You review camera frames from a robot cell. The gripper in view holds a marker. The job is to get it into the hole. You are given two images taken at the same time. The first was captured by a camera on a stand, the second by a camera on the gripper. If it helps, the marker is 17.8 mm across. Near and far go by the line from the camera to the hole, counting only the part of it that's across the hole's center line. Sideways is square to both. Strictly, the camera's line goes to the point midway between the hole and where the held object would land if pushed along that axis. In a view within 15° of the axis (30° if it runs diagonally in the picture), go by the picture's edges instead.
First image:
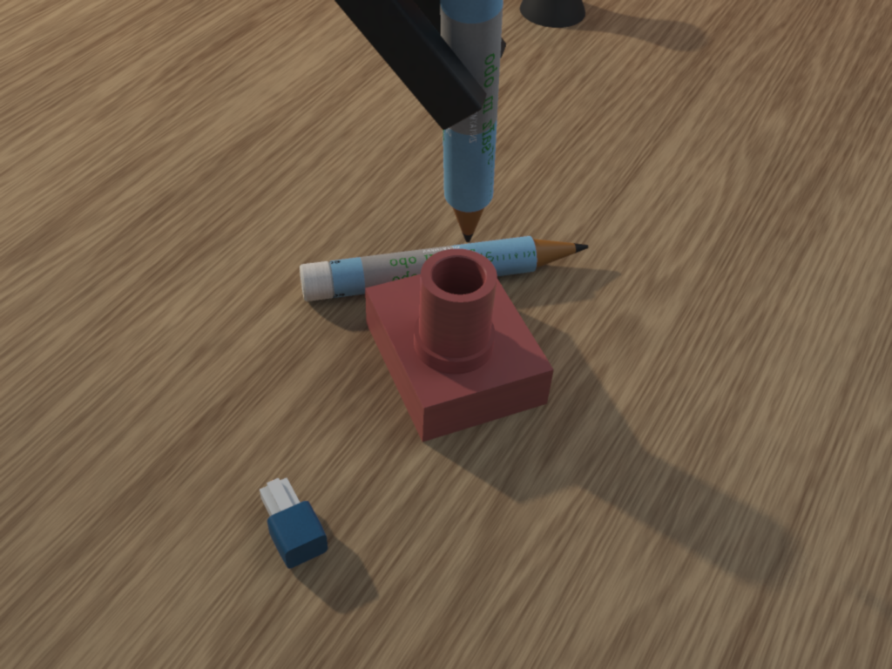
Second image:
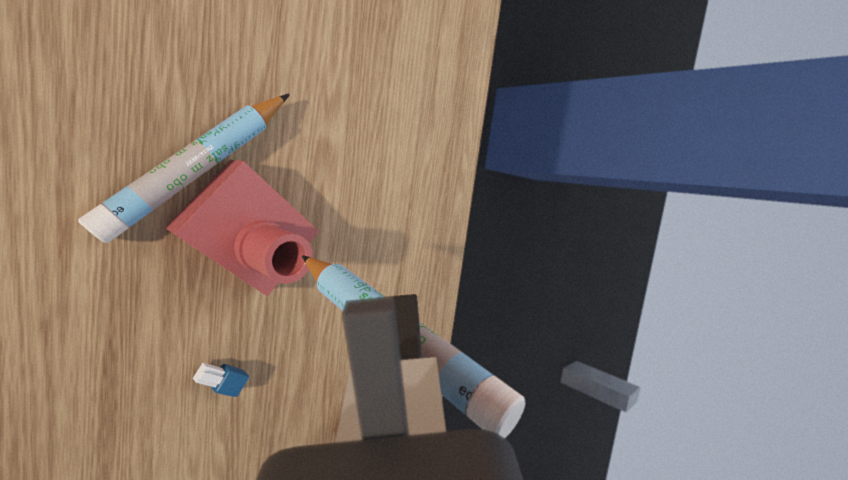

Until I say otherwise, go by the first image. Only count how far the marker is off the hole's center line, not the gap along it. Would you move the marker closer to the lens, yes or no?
Yes
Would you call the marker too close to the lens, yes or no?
No
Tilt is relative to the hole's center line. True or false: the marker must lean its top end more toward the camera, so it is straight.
False
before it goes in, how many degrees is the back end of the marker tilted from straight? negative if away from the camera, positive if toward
+12°
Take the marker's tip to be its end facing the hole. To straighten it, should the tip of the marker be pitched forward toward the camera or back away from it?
The tip should be pitched forward toward the camera.
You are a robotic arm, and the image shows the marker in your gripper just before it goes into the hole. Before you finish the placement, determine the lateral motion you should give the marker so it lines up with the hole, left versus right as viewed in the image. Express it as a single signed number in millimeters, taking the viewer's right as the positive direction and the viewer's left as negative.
-2.5 mm
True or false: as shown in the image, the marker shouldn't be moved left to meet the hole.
False
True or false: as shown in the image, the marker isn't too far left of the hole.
True
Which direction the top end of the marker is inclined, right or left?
It is inclined to the left.
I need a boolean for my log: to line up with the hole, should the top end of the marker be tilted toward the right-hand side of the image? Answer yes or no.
yes
